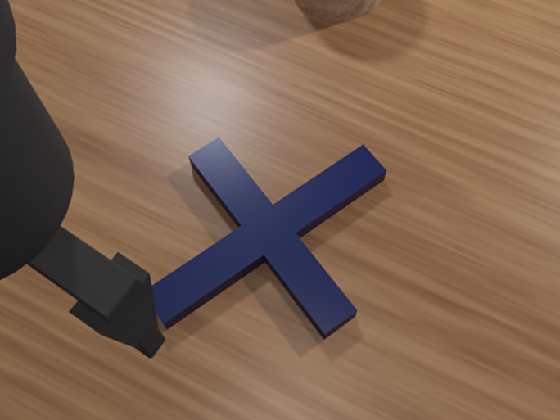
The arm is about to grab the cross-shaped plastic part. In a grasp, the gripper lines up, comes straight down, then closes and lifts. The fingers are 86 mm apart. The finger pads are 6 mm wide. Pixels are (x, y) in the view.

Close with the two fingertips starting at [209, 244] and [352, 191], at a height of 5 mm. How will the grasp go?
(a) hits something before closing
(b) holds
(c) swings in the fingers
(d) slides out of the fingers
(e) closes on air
a
